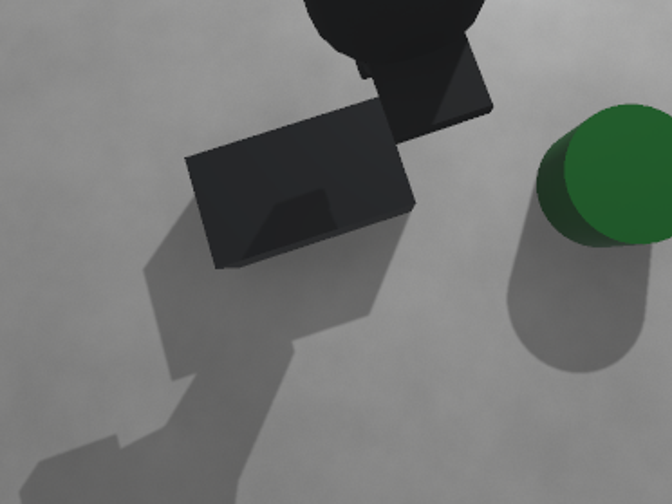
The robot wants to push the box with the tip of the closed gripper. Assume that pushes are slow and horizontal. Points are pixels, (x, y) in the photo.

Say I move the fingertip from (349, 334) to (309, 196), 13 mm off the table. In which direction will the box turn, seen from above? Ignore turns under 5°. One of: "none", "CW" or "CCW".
none
